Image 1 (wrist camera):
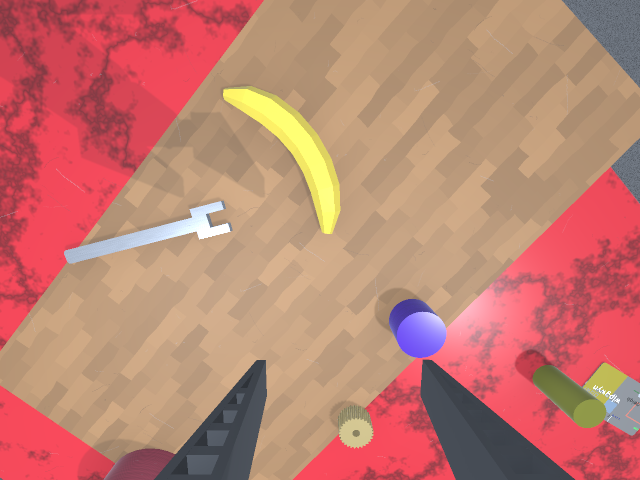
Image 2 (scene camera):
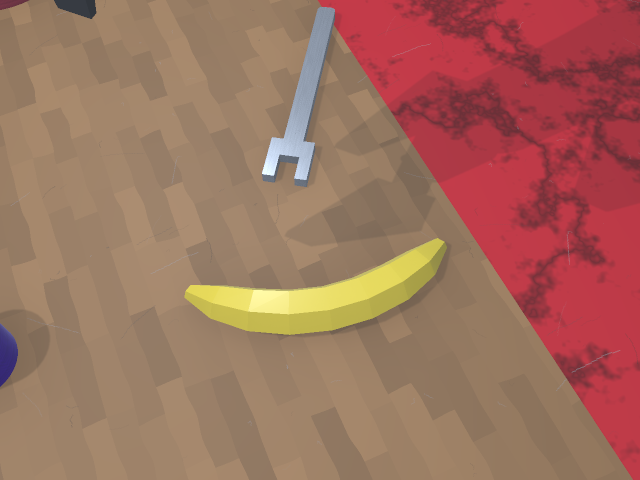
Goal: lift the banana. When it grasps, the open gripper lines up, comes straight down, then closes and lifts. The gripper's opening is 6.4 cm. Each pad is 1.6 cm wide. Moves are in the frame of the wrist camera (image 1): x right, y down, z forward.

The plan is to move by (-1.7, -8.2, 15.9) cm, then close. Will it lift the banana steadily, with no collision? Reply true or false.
true

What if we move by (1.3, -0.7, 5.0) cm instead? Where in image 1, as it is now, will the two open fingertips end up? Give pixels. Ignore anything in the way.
(303, 325) and (414, 325)

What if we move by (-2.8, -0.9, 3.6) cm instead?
(225, 330) and (345, 330)

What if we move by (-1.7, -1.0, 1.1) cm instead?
(231, 344) and (374, 344)

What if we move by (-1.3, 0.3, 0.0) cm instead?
(234, 385) and (389, 385)

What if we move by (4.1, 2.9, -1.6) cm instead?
(372, 479) and (550, 478)

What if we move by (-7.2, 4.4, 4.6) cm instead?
(153, 419) and (267, 419)

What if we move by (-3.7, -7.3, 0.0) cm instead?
(175, 201) and (330, 201)

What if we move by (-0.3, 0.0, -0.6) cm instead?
(254, 385) and (418, 385)
